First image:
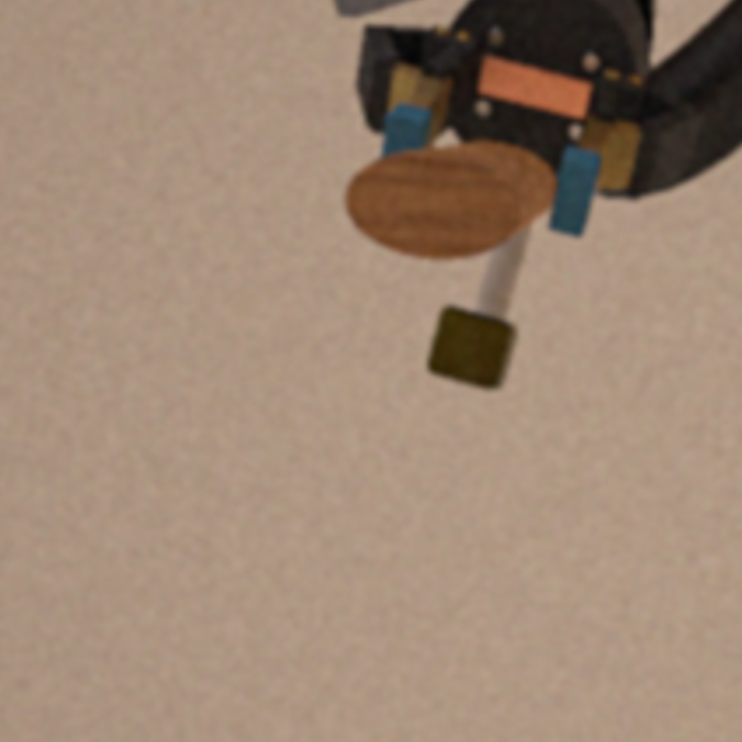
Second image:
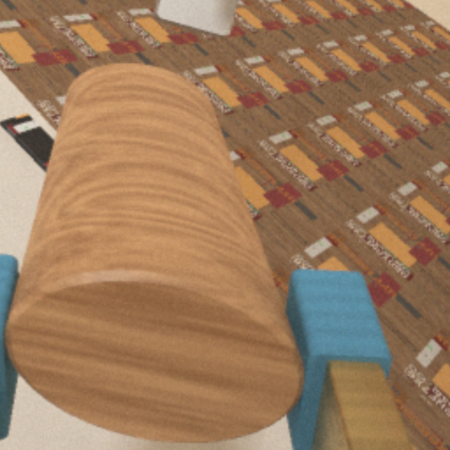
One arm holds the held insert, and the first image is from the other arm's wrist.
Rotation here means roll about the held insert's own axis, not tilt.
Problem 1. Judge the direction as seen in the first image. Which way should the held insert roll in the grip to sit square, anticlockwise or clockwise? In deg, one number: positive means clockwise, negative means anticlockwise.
9
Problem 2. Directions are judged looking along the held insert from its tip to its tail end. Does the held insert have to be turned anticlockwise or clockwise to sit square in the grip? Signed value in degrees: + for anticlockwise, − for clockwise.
-9
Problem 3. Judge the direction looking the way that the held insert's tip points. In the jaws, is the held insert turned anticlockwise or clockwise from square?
clockwise
